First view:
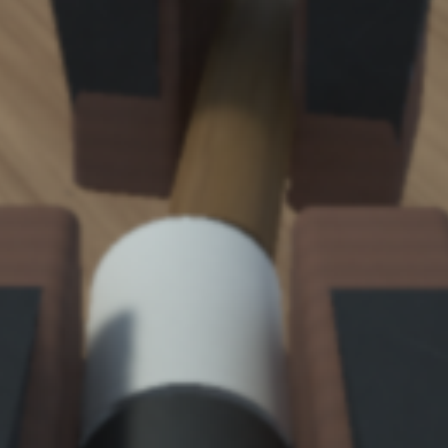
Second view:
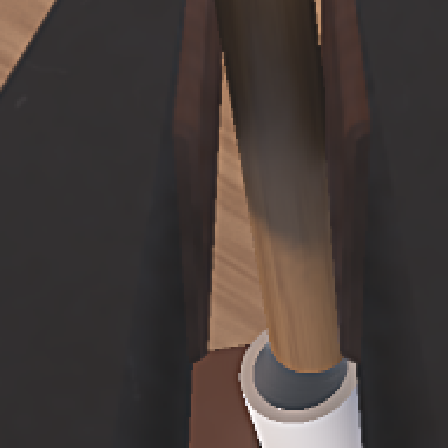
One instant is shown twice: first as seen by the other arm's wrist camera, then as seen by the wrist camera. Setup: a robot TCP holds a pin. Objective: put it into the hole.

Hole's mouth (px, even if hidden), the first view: (185, 300)
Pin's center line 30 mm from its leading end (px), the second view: (272, 56)
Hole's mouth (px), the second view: (300, 366)
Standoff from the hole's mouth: 3.5 mm
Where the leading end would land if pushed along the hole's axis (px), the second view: (318, 364)
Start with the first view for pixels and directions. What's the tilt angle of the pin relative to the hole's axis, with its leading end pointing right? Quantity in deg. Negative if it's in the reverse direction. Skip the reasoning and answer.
-6.7
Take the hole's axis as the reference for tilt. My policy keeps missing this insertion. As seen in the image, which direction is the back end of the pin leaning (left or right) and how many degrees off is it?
Right, 6.7 degrees
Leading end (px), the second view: (310, 337)
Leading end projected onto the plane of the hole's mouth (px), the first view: (214, 300)
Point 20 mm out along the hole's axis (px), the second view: (246, 199)
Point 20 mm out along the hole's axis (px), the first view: (186, 145)
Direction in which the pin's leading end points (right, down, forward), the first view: [-0.13, 0.50, -0.86]
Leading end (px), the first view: (213, 269)
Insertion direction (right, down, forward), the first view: [-0.01, 0.50, -0.87]
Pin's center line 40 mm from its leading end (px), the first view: (265, 15)
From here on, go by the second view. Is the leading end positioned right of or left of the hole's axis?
Right
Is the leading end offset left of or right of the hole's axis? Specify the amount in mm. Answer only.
Right, 1.6 mm
